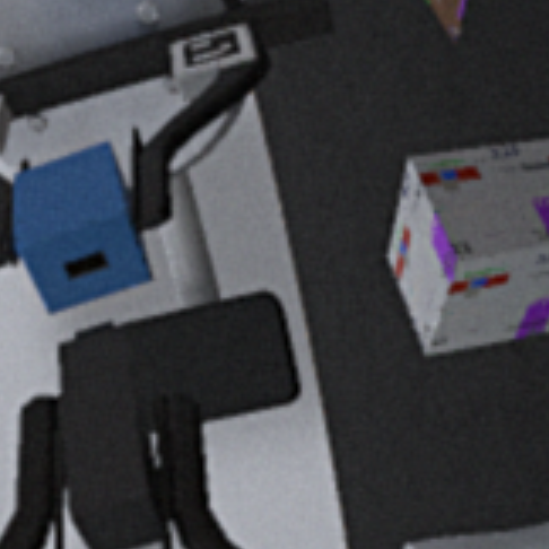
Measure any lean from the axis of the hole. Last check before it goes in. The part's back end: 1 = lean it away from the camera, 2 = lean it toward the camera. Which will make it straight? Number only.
1

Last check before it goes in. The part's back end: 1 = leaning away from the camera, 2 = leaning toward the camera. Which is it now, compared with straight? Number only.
2

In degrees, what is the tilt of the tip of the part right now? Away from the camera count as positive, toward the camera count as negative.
+2°

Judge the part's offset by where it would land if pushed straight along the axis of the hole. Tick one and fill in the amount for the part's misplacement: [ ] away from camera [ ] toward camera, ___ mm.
Away from camera, 5.0 mm

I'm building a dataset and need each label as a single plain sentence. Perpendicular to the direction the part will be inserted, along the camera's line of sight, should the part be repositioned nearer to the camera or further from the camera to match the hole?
It should be repositioned nearer to the camera.

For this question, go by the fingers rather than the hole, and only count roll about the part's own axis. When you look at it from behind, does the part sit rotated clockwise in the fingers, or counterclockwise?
counterclockwise

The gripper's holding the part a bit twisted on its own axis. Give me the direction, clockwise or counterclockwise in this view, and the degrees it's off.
Counterclockwise, 18°
